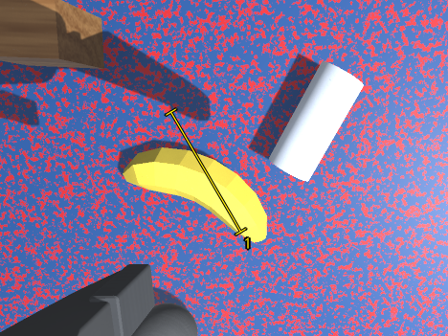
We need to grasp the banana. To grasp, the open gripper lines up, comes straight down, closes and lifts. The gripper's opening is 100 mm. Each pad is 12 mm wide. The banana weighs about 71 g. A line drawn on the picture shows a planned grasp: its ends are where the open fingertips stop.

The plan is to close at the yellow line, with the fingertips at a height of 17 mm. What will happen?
A finger hits the banana on the way in.
